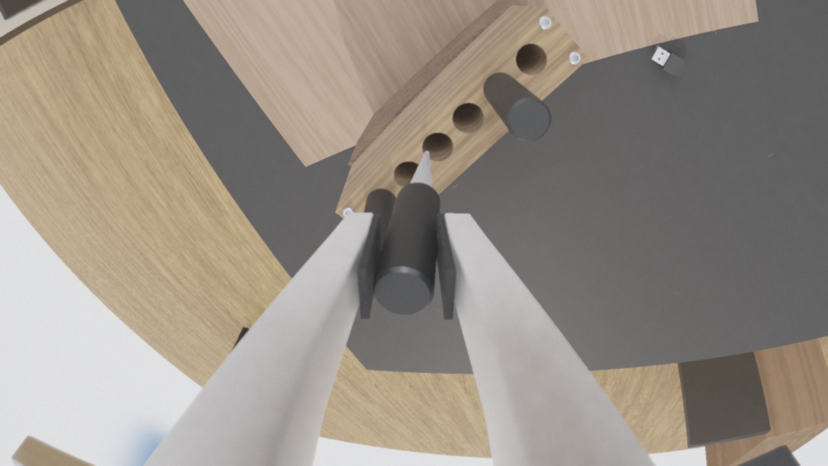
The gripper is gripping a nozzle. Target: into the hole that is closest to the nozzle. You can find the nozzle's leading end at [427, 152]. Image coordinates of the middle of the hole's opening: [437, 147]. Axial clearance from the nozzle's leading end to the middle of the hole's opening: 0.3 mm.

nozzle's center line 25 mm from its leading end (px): [423, 171]
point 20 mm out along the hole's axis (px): [440, 162]
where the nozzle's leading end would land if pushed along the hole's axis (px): [427, 152]
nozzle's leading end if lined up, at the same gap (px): [437, 147]
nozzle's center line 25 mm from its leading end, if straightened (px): [428, 173]
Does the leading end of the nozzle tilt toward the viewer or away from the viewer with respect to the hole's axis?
away
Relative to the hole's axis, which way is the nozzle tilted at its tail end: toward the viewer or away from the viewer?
toward
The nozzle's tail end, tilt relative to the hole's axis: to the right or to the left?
left
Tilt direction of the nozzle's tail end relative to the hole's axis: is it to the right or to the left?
left
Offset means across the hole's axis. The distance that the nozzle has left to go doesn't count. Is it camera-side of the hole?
No.
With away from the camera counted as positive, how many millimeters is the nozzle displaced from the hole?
2 mm
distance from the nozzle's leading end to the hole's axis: 6 mm
